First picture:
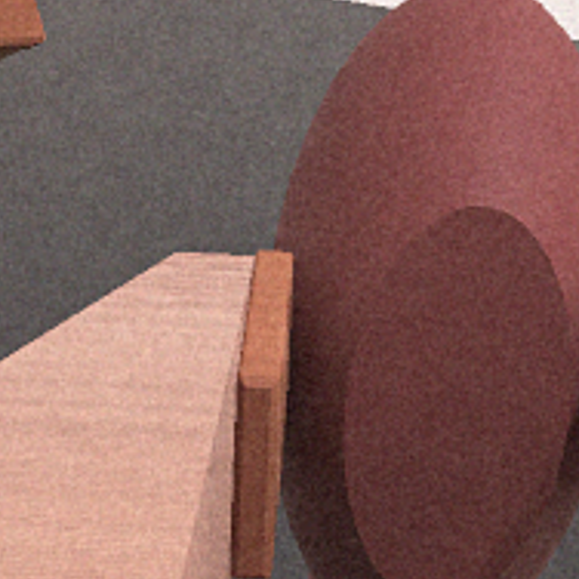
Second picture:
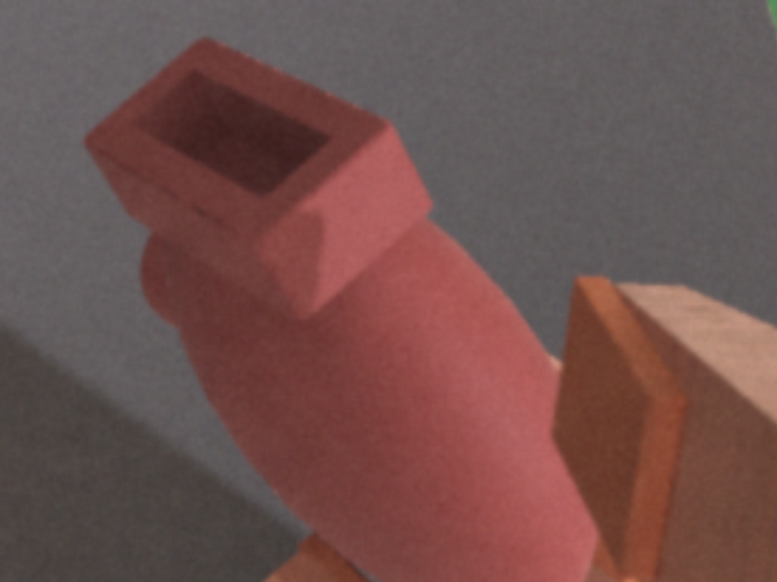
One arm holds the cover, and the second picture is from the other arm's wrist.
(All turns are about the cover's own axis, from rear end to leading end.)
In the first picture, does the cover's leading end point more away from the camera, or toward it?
away
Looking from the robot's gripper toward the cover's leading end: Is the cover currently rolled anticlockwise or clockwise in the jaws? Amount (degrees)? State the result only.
3 degrees clockwise
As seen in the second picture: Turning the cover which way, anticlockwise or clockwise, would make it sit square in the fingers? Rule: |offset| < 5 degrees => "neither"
neither
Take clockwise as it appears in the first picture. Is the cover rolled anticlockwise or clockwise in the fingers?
clockwise
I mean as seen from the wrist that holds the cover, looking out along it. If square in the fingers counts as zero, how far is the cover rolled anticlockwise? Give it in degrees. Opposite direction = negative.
-3
